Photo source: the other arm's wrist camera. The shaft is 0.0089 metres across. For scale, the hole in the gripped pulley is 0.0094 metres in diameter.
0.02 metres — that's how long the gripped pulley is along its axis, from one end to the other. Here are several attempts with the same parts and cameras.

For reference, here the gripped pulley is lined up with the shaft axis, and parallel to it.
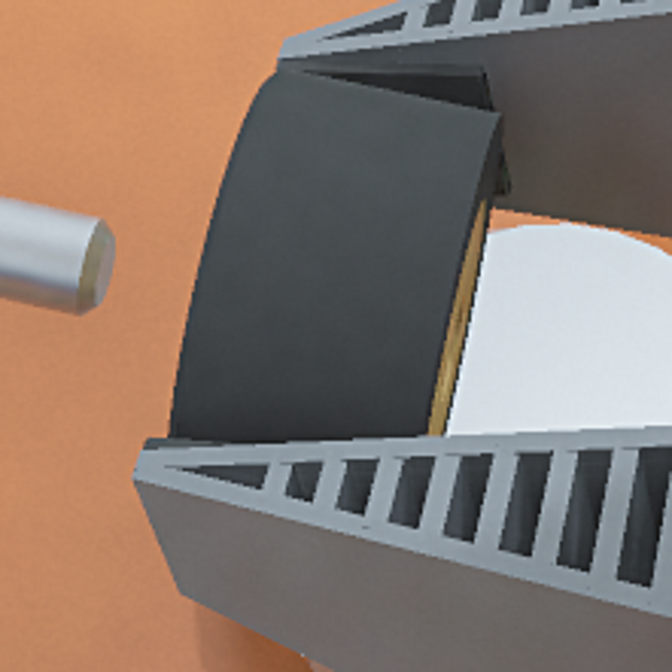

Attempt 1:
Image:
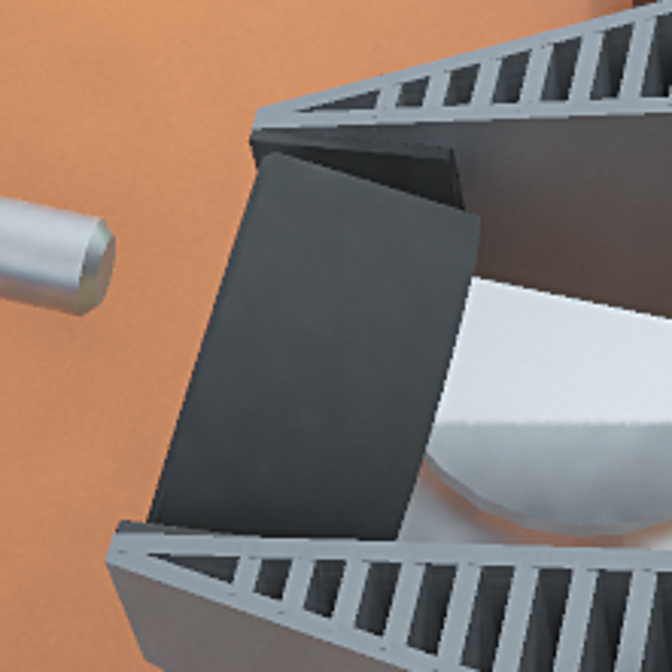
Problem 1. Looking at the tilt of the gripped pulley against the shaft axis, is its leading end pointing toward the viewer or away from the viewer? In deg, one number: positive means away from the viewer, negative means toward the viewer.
-8
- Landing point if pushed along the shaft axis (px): x=104, y=346

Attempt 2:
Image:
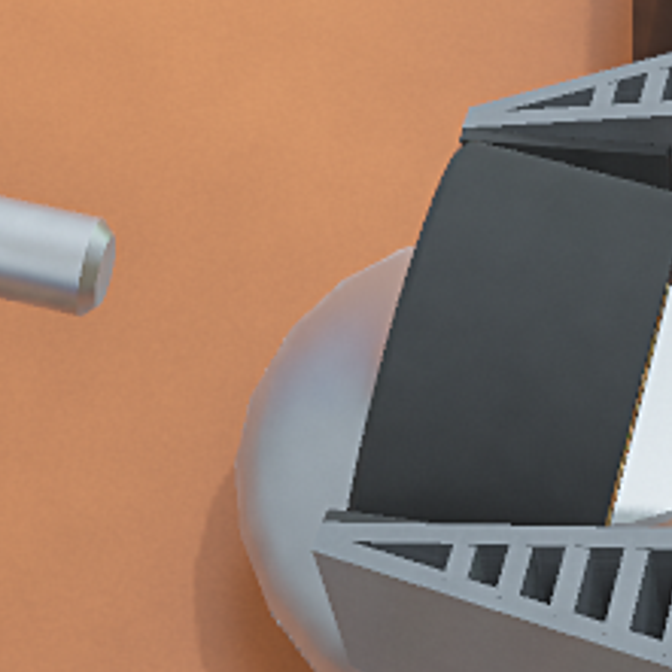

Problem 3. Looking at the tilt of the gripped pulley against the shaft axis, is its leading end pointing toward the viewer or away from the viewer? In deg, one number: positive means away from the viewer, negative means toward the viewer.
2
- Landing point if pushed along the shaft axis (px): x=103, y=299

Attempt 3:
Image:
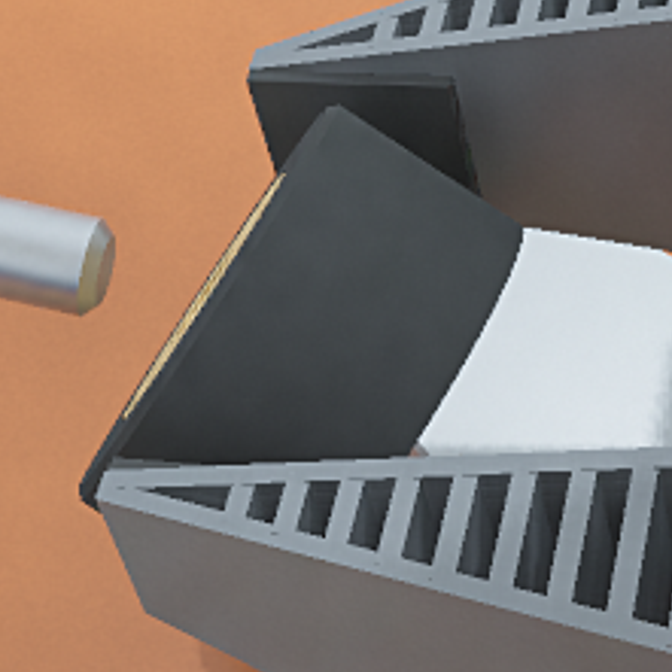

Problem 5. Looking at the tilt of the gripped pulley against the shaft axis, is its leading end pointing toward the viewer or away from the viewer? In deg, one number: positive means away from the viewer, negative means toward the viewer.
-11
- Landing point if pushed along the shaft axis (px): x=109, y=274

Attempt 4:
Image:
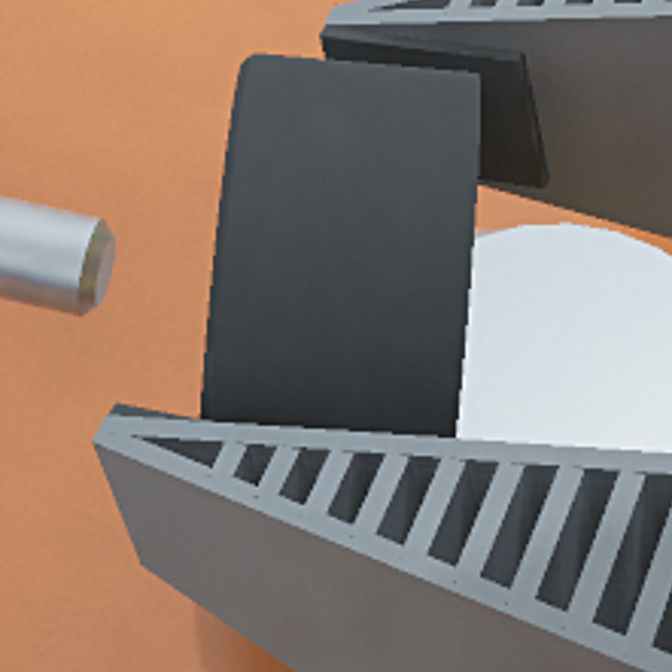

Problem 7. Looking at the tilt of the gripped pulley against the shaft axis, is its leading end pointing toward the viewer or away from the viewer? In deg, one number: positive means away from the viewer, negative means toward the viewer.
-6
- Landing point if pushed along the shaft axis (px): x=98, y=263

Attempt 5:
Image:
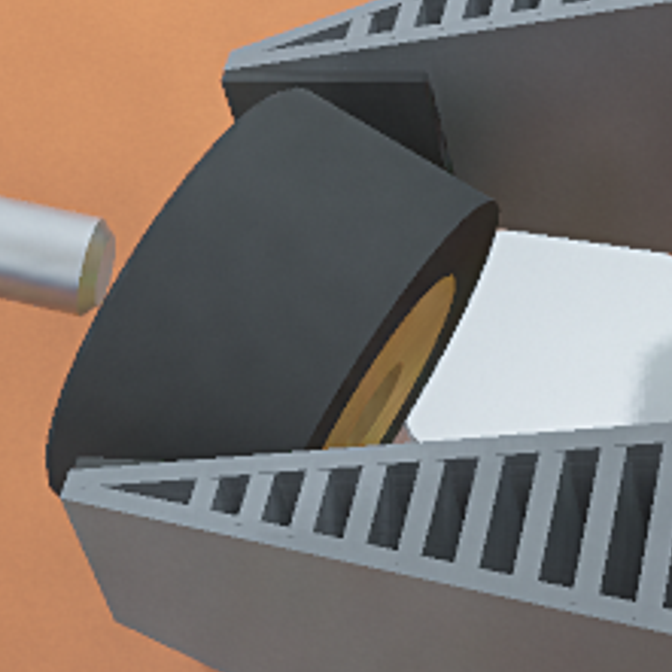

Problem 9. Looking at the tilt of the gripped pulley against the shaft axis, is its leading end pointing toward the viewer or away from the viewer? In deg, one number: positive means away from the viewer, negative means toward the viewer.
5
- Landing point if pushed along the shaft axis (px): x=105, y=271

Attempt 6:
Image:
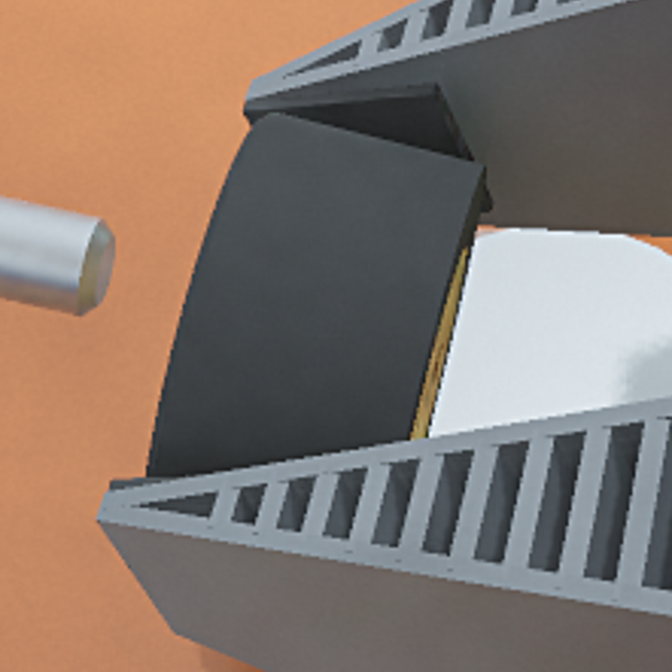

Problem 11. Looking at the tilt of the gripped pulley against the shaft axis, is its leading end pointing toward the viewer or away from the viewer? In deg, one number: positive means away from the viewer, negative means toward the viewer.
-1
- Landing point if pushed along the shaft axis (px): x=103, y=312

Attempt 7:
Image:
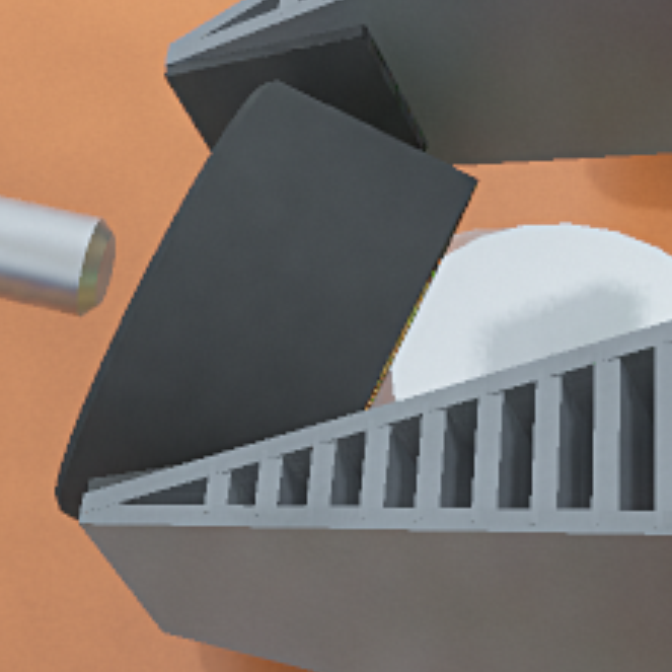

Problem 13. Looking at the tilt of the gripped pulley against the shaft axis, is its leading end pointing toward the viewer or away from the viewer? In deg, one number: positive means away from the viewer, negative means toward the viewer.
-3
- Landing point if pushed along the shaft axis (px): x=98, y=275
